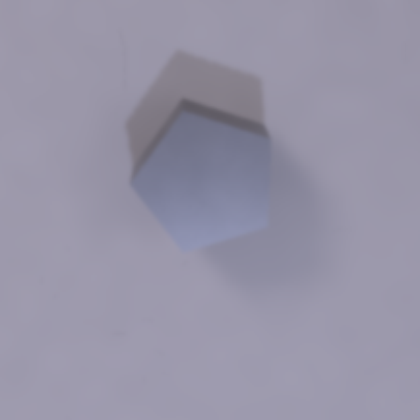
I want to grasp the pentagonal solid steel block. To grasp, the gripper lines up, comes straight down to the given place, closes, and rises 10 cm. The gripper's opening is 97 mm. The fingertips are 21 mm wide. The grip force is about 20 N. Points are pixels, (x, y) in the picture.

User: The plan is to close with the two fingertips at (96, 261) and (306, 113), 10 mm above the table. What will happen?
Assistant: It's held firmly, and lifts cleanly.
